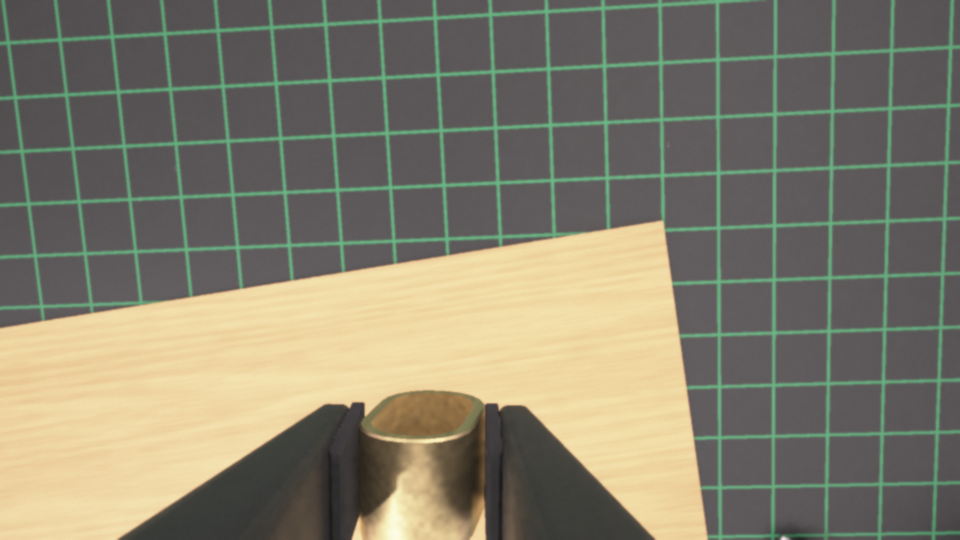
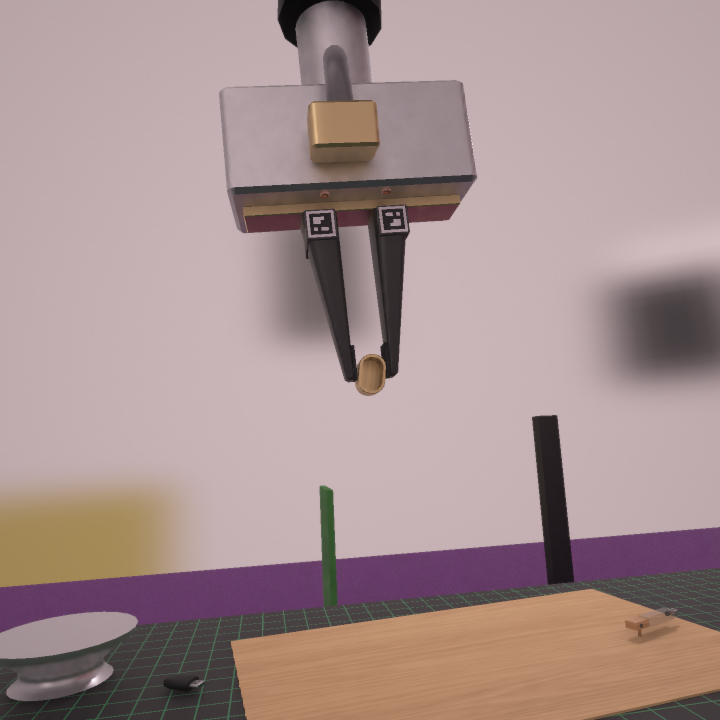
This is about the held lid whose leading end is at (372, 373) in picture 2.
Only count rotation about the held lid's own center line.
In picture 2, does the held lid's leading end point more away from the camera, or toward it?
Toward

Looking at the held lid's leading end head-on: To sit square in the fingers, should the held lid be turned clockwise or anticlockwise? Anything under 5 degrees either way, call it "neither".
Anticlockwise
